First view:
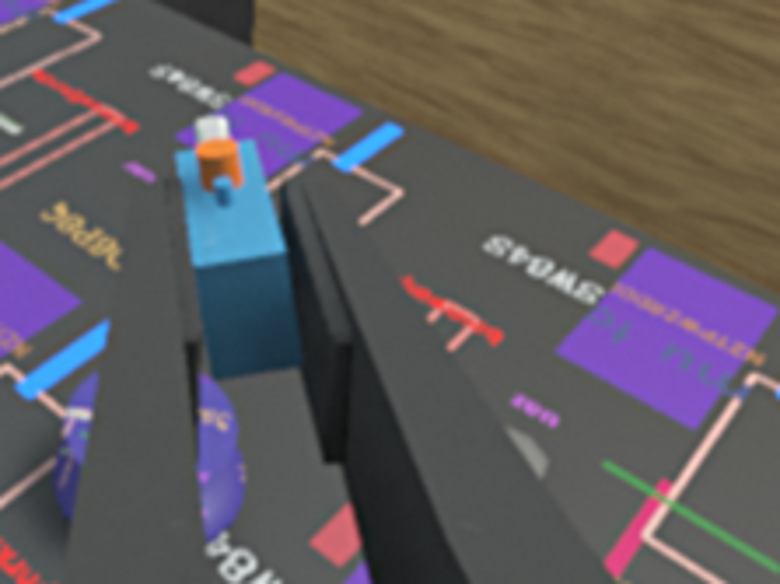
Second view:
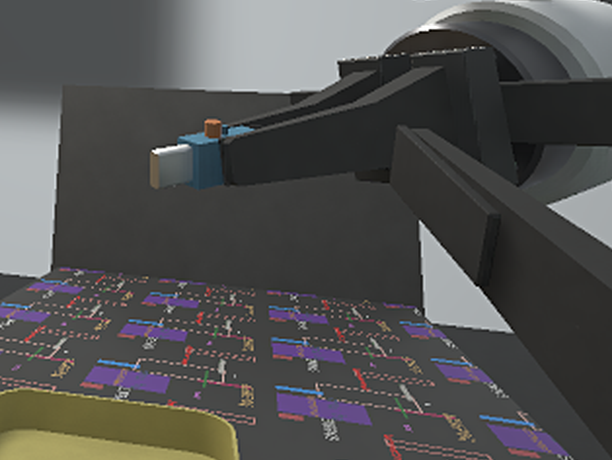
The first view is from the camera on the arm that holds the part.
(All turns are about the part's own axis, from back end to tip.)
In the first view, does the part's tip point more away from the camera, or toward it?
away
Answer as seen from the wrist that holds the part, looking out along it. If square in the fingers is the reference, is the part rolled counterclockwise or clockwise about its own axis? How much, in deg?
counterclockwise, 10.9°
